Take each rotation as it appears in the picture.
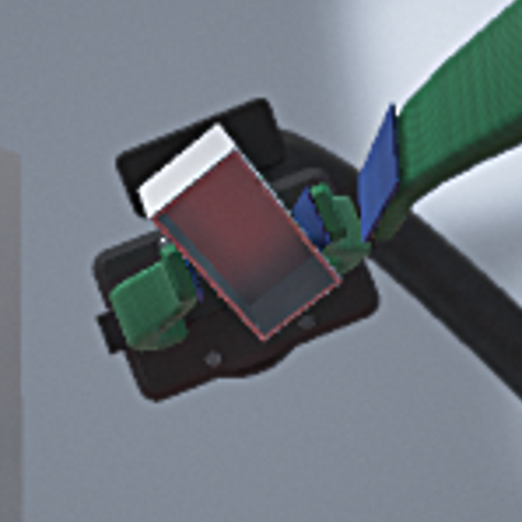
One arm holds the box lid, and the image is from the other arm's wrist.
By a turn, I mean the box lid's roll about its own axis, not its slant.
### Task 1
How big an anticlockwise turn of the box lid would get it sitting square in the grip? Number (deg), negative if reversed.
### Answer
-19
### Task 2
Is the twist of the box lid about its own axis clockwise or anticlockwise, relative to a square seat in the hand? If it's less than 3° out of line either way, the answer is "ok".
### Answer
Anticlockwise
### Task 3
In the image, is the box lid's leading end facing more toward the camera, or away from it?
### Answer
Toward
